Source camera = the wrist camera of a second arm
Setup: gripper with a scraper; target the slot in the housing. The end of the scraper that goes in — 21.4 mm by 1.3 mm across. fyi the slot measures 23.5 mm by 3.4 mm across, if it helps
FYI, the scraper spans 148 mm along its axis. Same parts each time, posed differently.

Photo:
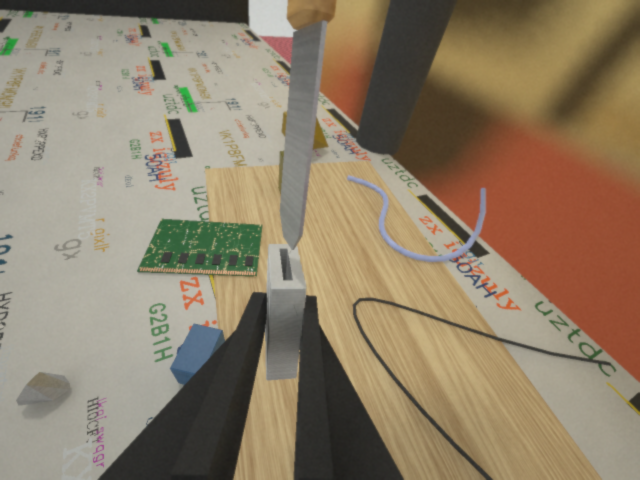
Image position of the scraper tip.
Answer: (288, 243)

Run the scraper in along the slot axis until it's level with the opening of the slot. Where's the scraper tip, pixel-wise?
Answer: (286, 267)

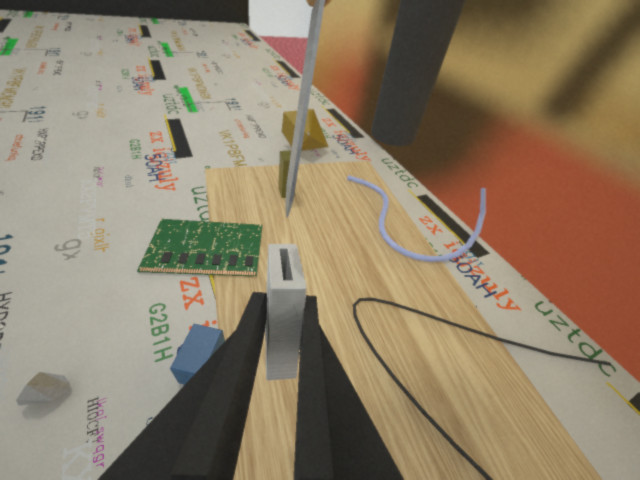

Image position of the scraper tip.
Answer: (286, 212)

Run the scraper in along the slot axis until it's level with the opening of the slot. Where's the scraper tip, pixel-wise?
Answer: (283, 255)

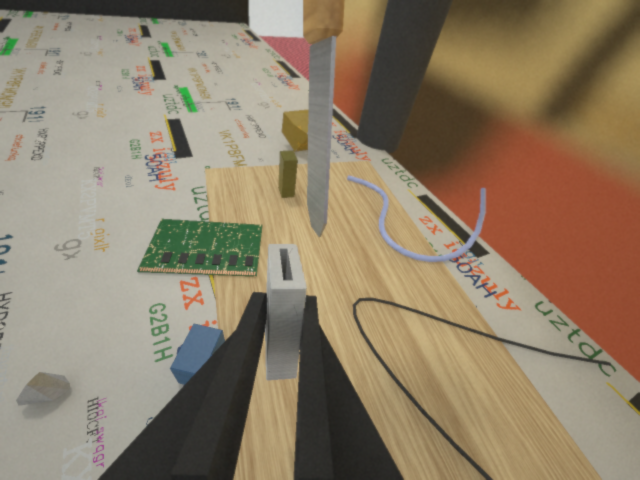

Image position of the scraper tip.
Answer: (315, 231)

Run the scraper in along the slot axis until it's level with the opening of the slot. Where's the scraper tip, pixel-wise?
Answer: (313, 252)

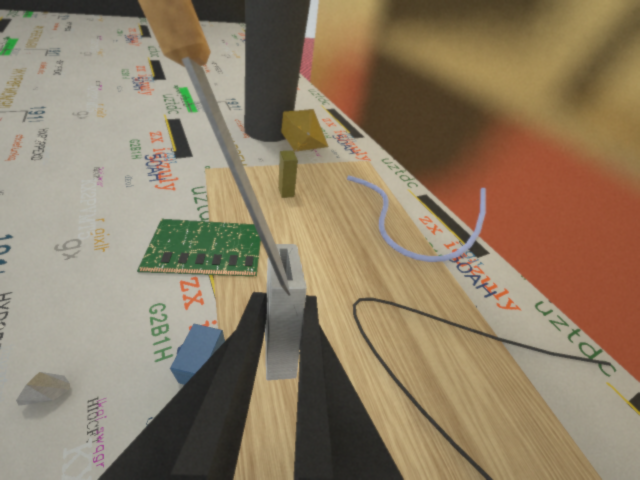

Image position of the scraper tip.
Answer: (287, 285)

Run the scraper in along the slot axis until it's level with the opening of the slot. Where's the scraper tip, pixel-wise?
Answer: (287, 292)

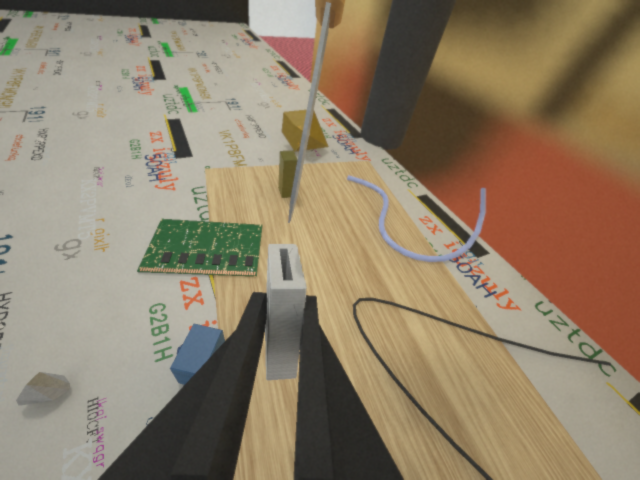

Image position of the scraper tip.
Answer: (290, 219)

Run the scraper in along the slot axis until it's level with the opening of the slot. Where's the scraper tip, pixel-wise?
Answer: (287, 258)

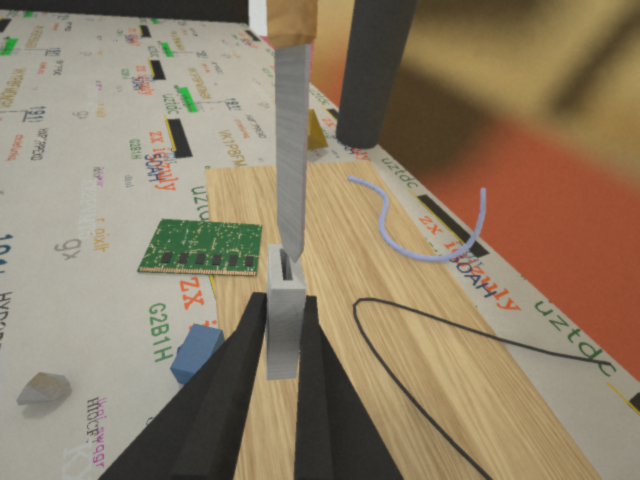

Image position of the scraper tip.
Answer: (289, 255)

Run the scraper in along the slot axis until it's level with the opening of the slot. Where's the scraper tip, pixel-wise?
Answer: (288, 268)

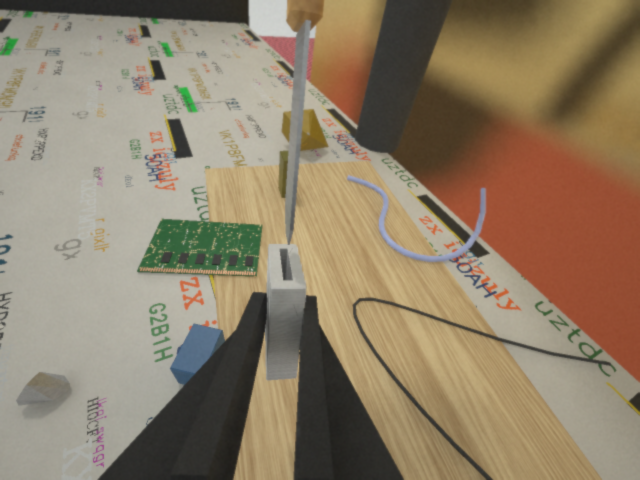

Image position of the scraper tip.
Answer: (287, 238)

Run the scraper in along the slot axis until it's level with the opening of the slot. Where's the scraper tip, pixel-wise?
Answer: (285, 262)

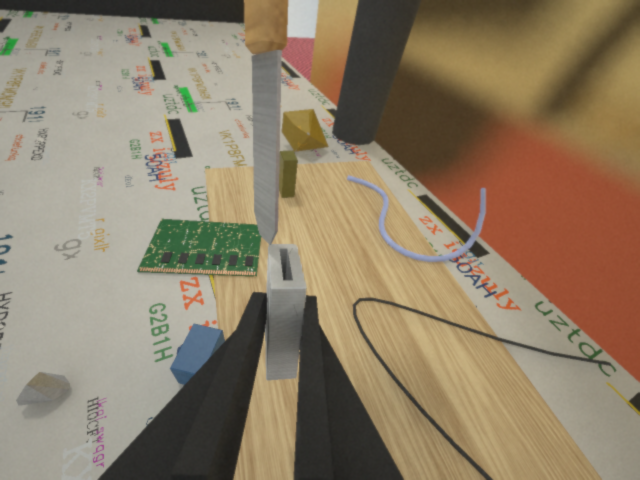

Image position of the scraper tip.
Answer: (265, 239)

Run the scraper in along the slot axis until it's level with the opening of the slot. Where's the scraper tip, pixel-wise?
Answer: (264, 249)
